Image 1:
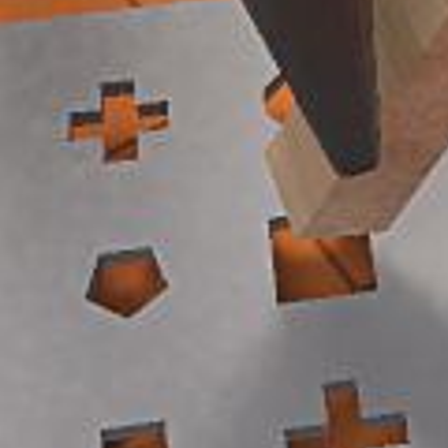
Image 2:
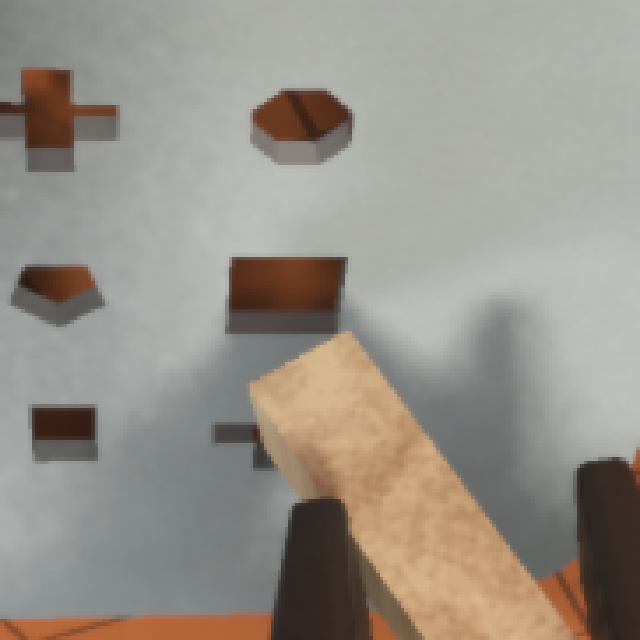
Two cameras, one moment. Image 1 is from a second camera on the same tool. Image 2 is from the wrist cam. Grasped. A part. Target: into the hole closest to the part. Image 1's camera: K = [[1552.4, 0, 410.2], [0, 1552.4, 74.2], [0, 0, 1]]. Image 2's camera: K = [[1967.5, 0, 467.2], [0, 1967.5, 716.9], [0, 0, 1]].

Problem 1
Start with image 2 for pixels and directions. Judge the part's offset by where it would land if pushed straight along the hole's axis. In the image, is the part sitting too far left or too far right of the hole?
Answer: Right

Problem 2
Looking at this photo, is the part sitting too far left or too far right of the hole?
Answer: It's sitting too far right.

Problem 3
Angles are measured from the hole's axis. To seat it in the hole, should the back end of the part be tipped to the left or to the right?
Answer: left

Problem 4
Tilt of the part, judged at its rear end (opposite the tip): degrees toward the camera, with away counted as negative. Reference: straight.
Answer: -3°

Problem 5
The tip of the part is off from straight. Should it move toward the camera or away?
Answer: away

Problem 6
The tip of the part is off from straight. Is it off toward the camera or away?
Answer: toward

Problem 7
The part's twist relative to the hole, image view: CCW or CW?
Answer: CCW
